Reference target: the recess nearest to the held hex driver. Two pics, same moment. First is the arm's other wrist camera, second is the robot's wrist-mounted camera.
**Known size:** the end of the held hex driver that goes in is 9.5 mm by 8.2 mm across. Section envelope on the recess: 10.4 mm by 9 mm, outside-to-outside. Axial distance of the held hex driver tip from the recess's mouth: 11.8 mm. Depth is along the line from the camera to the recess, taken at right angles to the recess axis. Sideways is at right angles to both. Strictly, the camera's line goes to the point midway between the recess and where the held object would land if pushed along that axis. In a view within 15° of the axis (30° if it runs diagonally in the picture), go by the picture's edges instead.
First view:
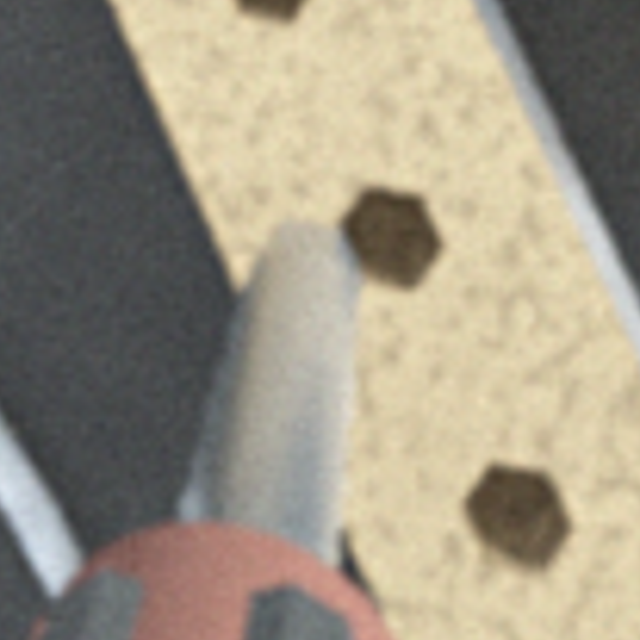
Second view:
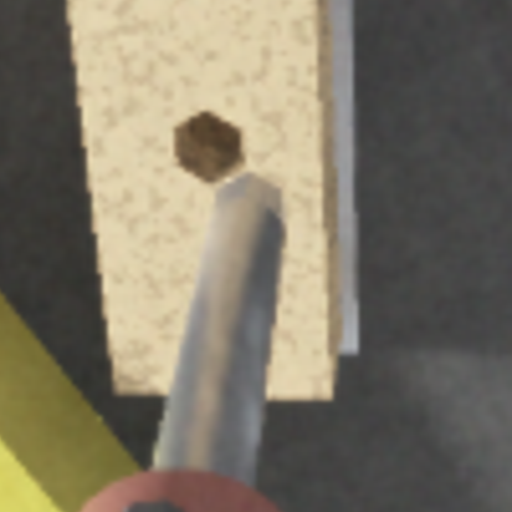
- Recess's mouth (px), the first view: (389, 238)
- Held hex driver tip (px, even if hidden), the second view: (252, 204)
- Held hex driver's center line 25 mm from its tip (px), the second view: (237, 287)
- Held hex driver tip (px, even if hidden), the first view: (306, 269)
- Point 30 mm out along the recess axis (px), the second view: (170, 238)
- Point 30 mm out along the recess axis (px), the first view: (405, 329)
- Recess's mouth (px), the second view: (209, 148)
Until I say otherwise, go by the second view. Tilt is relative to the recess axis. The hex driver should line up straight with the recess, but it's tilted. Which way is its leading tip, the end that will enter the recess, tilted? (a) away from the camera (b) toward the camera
a
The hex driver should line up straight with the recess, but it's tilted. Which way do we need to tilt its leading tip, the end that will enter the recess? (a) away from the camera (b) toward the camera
b
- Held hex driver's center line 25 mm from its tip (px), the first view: (290, 360)
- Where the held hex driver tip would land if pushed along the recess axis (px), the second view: (263, 171)
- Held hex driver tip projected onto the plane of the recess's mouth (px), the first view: (306, 237)
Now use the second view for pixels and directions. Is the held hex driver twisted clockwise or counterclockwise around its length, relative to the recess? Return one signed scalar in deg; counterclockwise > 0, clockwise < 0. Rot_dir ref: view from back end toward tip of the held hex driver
0
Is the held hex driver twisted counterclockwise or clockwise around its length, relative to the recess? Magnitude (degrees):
0°
